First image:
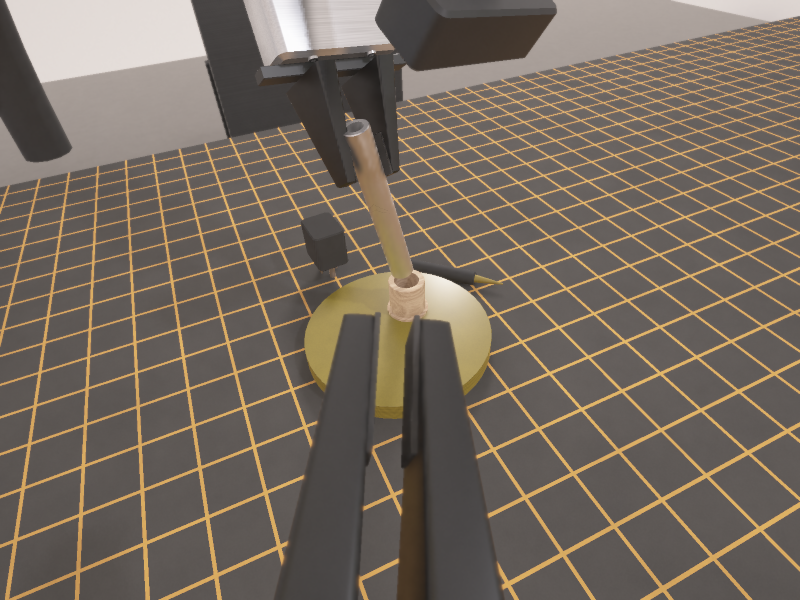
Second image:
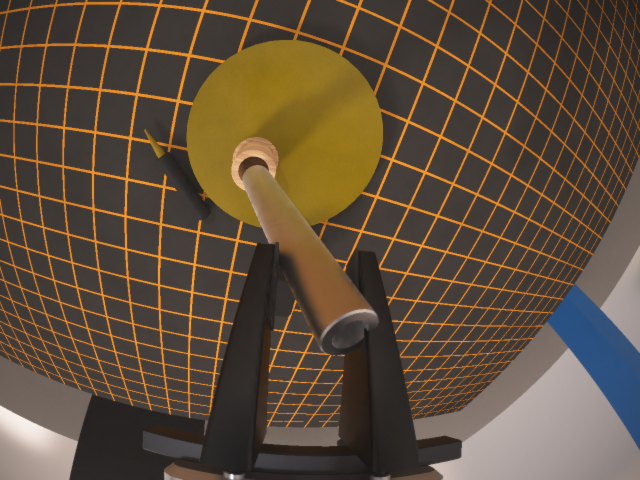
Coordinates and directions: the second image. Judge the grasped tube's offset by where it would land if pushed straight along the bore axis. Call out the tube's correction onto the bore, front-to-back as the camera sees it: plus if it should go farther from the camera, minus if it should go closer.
-1 mm
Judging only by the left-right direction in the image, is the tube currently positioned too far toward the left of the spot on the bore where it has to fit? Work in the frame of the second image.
No
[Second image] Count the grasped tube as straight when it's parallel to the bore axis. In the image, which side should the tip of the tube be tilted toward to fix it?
Right
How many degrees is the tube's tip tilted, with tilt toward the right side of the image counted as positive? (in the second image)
-13°
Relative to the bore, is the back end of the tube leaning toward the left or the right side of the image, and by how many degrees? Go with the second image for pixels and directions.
Toward the right side, 13 degrees
